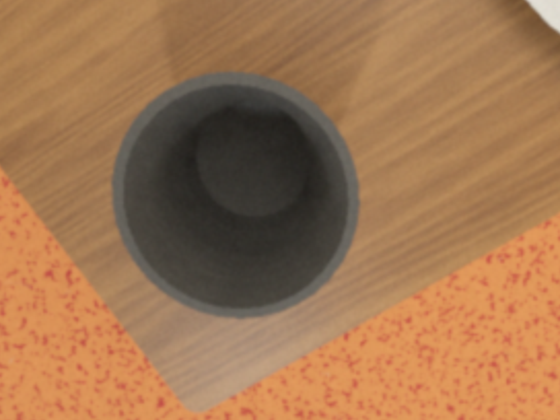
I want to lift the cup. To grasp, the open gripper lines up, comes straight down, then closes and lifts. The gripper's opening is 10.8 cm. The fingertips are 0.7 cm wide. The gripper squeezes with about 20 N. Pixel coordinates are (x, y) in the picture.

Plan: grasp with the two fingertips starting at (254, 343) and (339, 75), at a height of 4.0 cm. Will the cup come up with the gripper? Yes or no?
Yes
